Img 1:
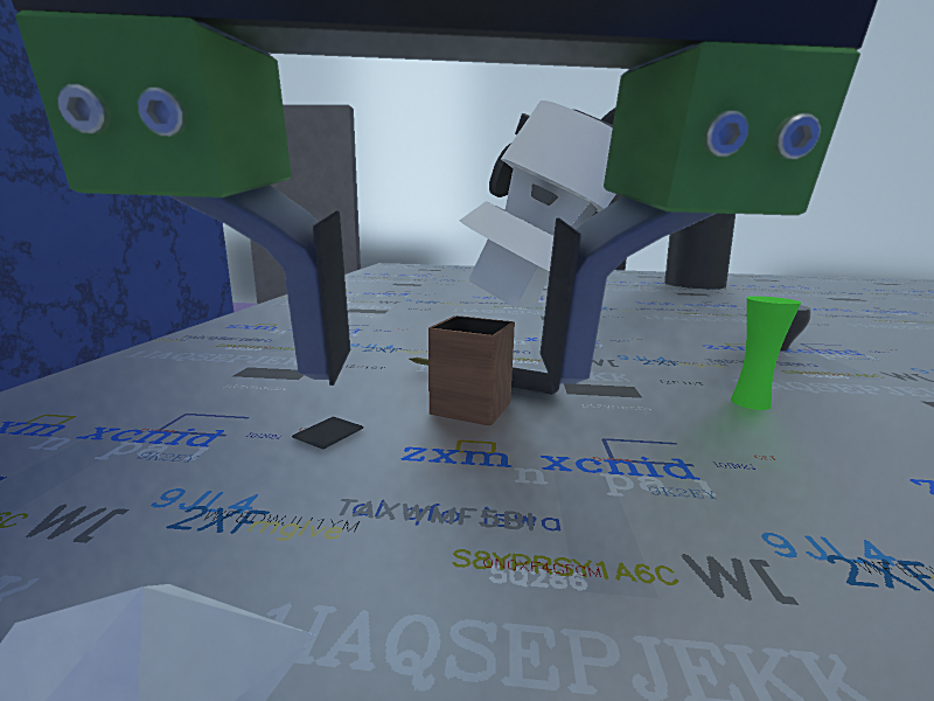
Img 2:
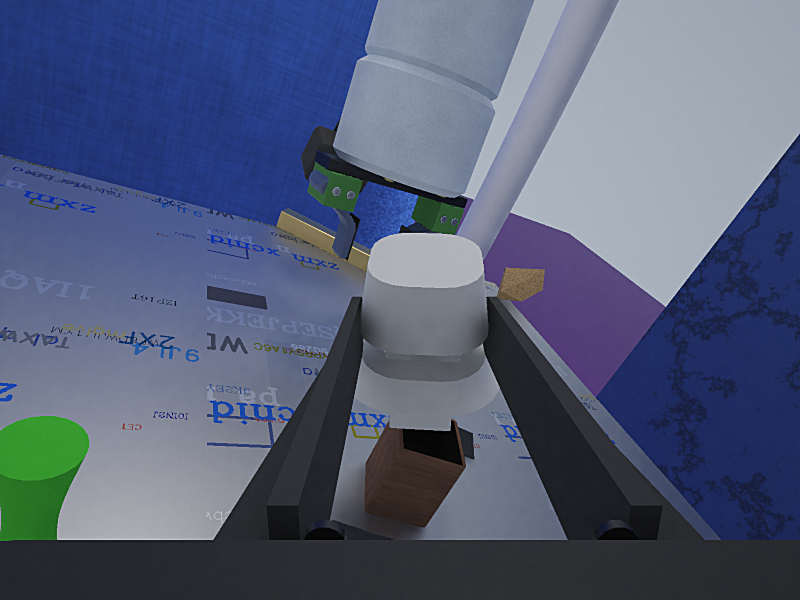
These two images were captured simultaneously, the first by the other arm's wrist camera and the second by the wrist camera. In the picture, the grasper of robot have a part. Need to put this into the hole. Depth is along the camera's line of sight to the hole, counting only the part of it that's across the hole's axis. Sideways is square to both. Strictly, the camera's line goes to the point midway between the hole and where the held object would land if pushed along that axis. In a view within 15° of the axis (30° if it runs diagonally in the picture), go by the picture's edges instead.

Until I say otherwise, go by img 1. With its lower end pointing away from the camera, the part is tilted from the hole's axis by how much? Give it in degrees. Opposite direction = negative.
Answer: 3
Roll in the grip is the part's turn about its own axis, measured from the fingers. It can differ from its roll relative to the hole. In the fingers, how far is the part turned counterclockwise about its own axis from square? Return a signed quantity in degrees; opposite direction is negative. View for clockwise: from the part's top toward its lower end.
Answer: -4
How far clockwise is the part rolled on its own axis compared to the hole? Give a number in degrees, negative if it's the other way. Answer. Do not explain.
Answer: 5
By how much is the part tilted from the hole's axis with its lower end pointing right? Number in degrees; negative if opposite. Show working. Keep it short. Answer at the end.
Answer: Lower end at x=501, y=294
50 mm back along its center line: x=562, y=175
If it were straight, that would be at x=507, y=162
The difference has a component of 55.1 px right
At about 2.67 px/mm, that's 55.1 / 2.67 = 20.6 mm
Its top leans asin(20.6 / 50) = 24° that way, so its lower end points left
Answer: -24
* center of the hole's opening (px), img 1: x=473, y=324
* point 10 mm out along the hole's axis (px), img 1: x=473, y=301
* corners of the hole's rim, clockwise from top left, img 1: x=431, y=327, x=456, y=316, x=511, y=322, x=492, y=335
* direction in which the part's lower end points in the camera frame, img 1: [-0.43, 0.84, 0.32]
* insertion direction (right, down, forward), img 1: [-0.02, 0.96, 0.29]
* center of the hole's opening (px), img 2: x=430, y=433
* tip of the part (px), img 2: x=420, y=408
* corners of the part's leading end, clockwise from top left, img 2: x=395, y=387, x=448, y=390, x=448, y=431, x=391, y=427
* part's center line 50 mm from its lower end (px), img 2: x=424, y=303
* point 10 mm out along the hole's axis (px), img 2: x=441, y=416
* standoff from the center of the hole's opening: 13.3 mm
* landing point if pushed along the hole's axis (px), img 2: x=407, y=432
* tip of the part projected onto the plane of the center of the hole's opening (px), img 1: x=500, y=326
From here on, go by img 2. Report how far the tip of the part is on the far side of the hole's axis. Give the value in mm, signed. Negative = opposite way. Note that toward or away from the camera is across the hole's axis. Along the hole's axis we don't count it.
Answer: -7.5
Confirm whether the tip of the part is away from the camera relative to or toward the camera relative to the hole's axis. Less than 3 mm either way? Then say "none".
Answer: toward
